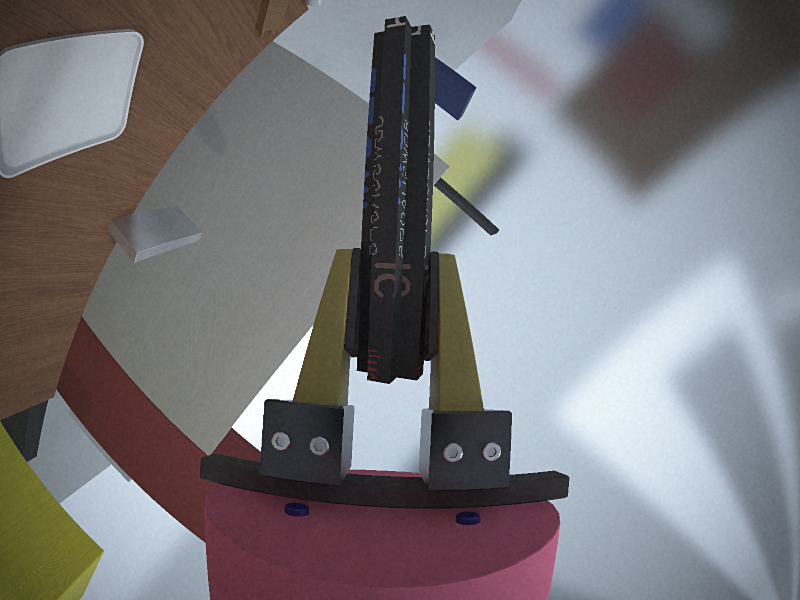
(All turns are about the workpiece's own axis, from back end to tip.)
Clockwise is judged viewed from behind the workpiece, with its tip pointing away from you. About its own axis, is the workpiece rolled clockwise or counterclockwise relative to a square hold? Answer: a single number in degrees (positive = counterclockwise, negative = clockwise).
+19
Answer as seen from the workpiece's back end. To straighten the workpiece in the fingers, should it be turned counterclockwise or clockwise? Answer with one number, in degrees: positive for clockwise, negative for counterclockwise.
+19
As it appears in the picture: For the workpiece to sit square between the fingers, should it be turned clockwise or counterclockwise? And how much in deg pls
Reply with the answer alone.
19° clockwise
